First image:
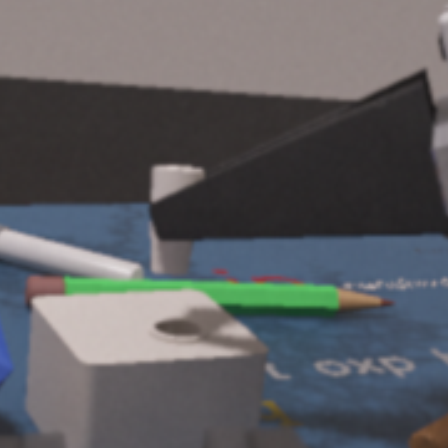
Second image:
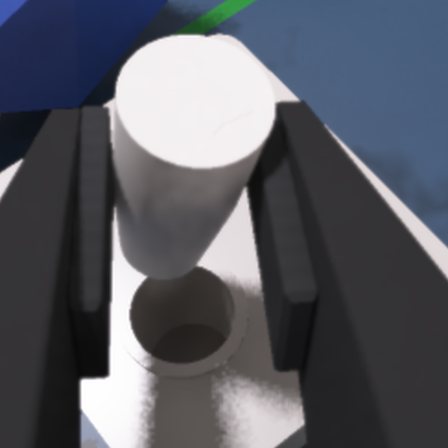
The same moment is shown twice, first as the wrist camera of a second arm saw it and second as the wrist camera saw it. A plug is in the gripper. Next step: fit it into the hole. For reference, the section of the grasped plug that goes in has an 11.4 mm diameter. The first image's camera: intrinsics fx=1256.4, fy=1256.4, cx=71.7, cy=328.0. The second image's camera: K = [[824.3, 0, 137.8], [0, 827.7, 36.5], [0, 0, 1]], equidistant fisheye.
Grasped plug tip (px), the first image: [169, 272]
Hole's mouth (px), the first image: [178, 328]
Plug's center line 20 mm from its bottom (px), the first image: [177, 188]
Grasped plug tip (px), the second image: [162, 240]
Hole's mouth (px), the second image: [182, 312]
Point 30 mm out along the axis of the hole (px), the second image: [159, 202]
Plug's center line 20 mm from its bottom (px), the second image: [188, 132]
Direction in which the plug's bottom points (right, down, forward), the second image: [-0.08, 0.63, 0.77]
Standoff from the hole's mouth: 14.3 mm
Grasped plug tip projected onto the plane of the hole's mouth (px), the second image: [172, 286]
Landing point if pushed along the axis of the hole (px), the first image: [164, 327]
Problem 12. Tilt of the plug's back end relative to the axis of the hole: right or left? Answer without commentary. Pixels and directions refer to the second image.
Right
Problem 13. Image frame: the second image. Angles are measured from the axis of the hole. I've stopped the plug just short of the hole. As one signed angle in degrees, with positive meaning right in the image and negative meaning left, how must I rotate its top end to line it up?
-11°
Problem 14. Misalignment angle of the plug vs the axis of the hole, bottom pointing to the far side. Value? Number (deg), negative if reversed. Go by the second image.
-1
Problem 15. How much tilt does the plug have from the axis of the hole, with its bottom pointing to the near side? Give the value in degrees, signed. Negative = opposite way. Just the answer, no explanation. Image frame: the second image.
1
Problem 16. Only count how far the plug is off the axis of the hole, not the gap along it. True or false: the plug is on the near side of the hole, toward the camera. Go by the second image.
False
